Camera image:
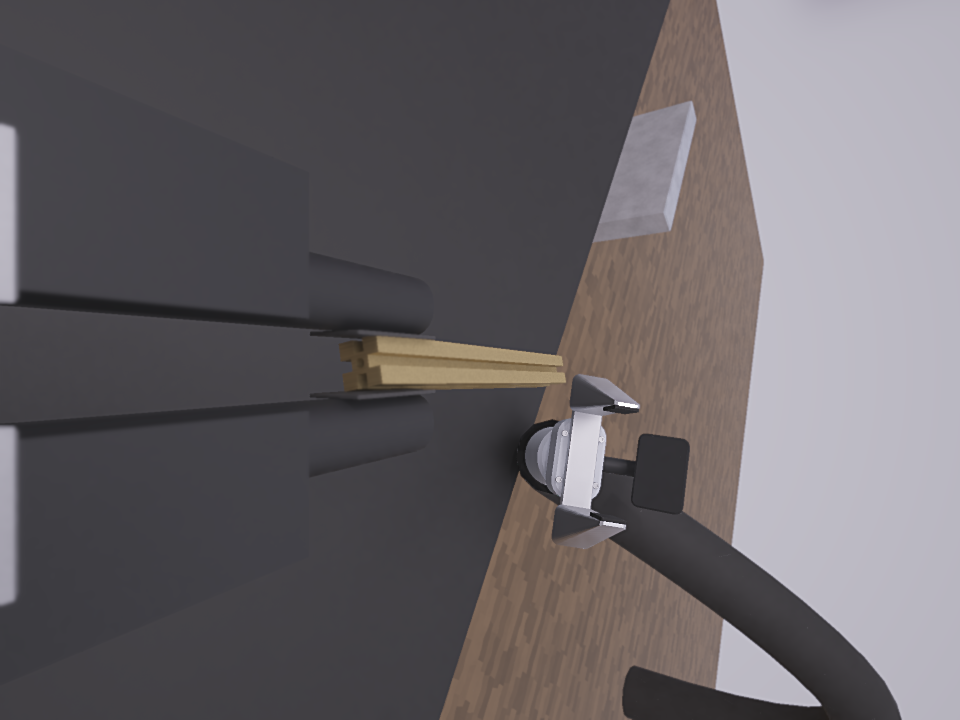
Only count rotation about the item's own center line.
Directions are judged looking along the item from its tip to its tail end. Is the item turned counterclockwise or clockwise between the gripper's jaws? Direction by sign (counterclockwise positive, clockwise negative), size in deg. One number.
-11
